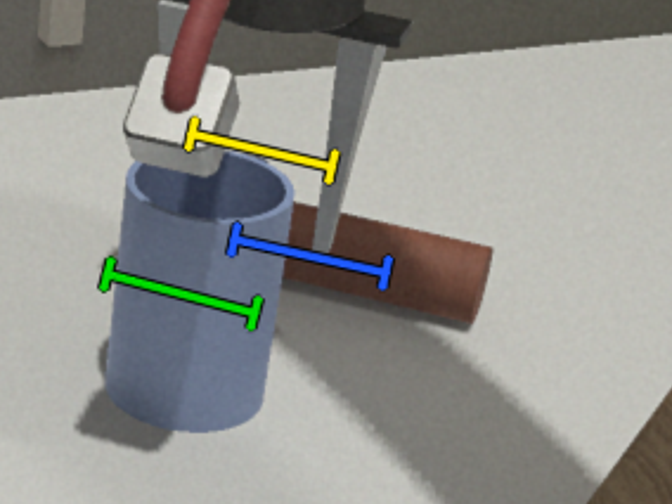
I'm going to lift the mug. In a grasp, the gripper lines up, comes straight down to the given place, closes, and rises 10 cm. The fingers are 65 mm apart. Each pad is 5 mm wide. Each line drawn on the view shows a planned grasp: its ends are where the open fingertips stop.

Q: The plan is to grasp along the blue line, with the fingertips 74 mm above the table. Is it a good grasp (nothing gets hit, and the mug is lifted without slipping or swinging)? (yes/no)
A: yes
